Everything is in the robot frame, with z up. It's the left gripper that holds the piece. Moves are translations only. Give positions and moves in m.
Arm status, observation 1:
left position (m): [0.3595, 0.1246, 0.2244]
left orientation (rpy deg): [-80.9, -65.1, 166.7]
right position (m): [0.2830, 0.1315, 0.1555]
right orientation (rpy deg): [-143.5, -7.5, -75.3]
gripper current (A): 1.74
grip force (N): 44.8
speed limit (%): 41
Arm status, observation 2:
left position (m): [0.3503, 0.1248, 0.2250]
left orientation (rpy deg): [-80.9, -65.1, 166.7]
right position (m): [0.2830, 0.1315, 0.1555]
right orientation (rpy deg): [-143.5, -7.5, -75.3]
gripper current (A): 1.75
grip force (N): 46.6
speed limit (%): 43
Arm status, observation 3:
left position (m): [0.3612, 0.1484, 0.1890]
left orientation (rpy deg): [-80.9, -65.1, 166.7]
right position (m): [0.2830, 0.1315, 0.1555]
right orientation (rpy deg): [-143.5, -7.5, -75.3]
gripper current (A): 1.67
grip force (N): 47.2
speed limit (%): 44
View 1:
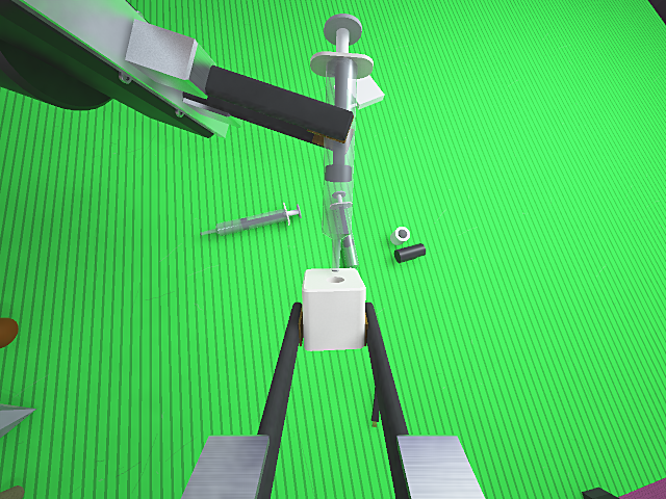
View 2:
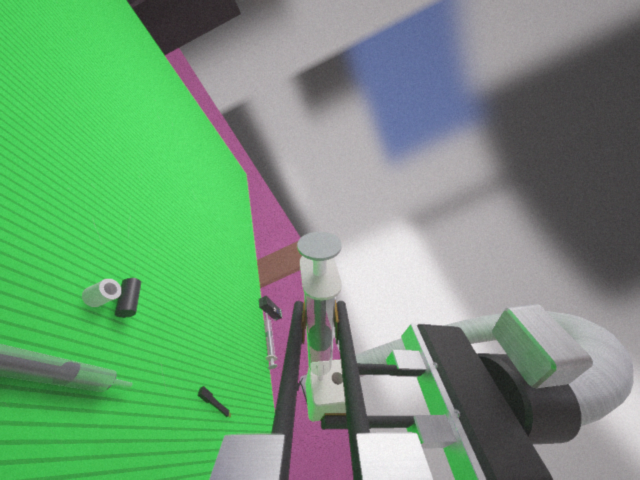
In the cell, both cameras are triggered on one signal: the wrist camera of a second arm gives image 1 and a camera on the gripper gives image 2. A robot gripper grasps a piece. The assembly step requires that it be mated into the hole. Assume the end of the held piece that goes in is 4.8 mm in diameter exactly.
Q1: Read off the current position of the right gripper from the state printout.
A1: [0.2830, 0.1315, 0.1555]
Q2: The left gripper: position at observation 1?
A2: [0.3595, 0.1246, 0.2244]
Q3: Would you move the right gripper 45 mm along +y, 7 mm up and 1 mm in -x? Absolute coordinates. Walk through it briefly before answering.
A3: Now at [0.2830, 0.1315, 0.1555]
Move by [-0.0010, 0.0450, 0.0070]
x: 0.2830 - 0.0010 = 0.2820
y: 0.1315 + 0.0450 = 0.1765
z: 0.1555 + 0.0070 = 0.1625
Answer: [0.2820, 0.1765, 0.1625]
